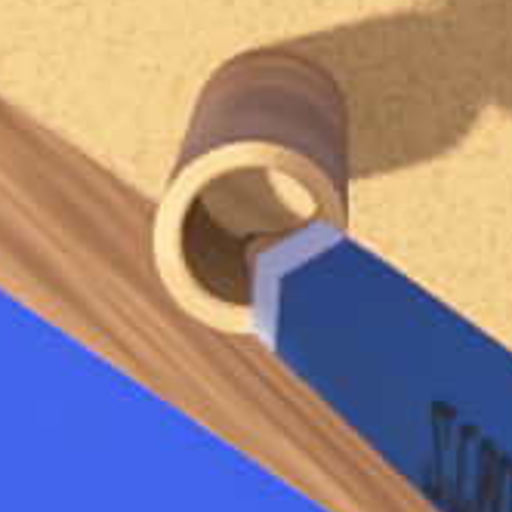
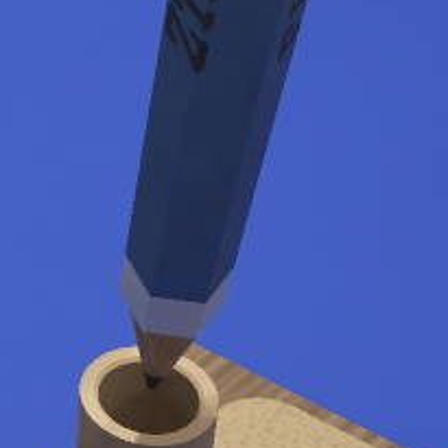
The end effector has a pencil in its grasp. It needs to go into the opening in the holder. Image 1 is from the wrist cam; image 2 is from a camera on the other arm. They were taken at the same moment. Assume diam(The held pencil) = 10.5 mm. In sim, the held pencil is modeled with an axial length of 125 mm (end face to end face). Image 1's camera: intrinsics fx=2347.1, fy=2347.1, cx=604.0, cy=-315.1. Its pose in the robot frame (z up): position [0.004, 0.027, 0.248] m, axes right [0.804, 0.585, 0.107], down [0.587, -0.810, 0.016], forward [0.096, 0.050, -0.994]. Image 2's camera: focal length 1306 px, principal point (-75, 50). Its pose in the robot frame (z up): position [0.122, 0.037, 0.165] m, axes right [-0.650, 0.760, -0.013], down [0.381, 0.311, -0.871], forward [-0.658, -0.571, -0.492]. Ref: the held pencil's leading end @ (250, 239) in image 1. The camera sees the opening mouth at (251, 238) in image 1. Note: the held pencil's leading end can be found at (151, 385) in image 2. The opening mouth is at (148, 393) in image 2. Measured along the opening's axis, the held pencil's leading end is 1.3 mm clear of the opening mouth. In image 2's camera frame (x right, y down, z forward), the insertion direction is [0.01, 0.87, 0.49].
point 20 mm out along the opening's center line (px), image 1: (239, 308)
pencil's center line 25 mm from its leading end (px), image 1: (343, 316)
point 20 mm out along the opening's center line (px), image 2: (162, 250)
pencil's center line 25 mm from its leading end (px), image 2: (180, 255)
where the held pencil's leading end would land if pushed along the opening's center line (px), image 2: (151, 394)
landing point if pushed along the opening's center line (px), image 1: (251, 235)
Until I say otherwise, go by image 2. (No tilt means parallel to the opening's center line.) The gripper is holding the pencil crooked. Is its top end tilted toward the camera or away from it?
toward
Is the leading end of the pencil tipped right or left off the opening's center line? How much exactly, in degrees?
3° left
